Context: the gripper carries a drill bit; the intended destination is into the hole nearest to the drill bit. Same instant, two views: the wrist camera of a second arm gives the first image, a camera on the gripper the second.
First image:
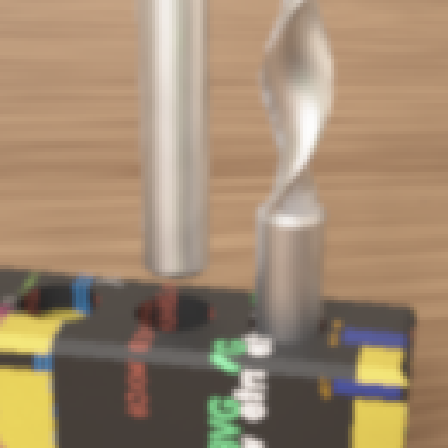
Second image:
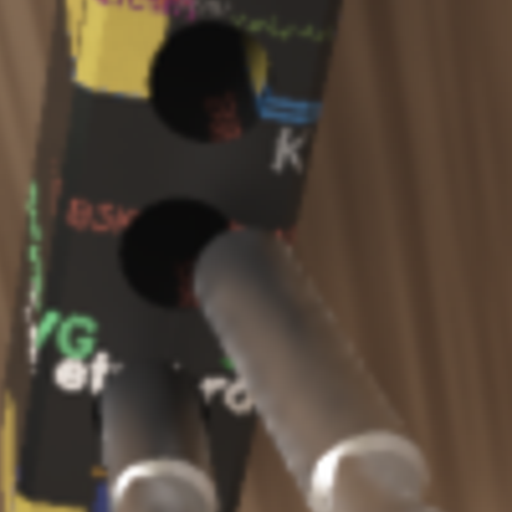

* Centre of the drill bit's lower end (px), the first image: [177, 270]
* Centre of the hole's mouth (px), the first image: [174, 312]
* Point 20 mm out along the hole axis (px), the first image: [173, 202]
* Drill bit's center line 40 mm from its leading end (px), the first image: [173, 30]
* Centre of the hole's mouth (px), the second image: [179, 254]
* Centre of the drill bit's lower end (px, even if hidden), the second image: [242, 272]
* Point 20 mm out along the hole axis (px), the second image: [193, 339]
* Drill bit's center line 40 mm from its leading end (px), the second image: [348, 450]
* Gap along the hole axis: 4.8 mm
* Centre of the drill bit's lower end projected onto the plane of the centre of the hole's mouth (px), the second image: [238, 253]
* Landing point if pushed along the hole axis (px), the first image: [177, 295]

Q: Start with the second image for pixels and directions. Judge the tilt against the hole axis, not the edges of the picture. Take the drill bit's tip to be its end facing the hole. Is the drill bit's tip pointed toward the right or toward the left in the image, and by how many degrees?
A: Toward the left, 8°

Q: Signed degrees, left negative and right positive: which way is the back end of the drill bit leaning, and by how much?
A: +8°

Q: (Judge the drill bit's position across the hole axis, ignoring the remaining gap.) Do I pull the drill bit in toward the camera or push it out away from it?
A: Pull it in toward the camera, 1.1 mm.

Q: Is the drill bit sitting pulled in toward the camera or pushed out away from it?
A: Pushed out away from the camera, 1.1 mm.

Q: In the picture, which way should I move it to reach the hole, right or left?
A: left

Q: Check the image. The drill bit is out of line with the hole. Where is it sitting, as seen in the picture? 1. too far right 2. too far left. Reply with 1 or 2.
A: 1

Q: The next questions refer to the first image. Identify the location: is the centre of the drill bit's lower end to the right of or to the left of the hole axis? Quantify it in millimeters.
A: Right, 0.4 mm

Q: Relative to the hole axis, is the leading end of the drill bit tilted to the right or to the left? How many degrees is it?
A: 0°

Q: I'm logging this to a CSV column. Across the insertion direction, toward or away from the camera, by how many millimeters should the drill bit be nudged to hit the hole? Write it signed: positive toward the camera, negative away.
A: 6.2
